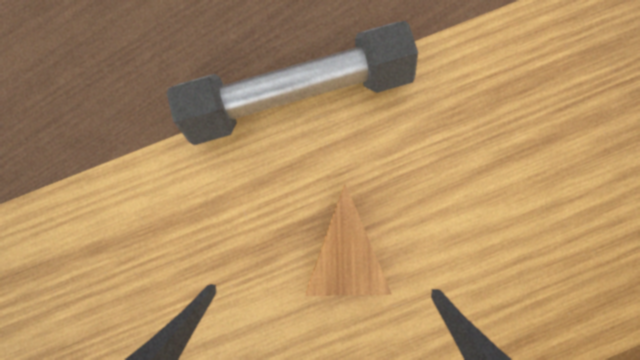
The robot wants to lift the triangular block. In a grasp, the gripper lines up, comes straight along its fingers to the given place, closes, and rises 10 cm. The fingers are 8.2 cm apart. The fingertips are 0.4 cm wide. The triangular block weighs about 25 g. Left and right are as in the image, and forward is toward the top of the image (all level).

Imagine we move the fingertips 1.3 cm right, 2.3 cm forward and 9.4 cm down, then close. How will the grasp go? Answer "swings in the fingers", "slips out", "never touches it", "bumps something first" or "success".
success
